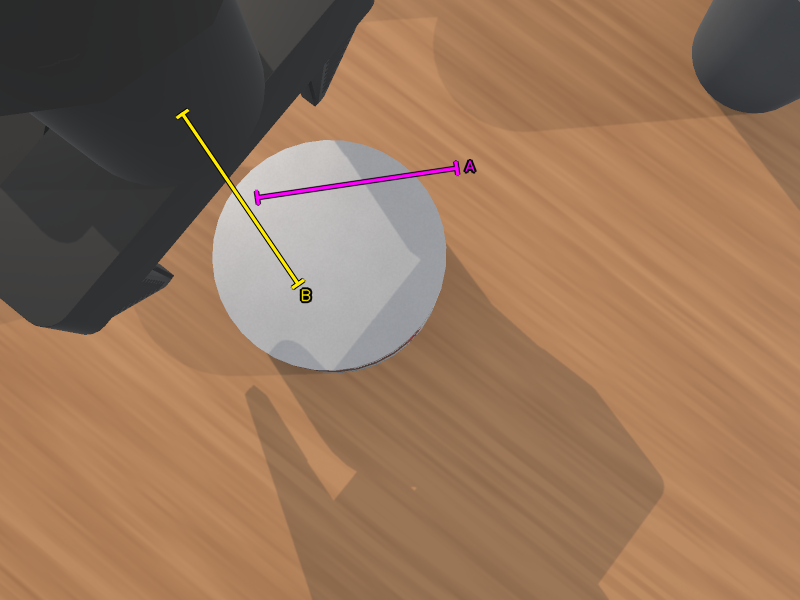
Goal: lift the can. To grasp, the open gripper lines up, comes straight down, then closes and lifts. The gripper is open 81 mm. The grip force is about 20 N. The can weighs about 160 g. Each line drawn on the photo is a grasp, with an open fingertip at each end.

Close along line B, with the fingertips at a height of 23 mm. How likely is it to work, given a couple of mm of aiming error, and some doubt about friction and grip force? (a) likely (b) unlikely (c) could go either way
b
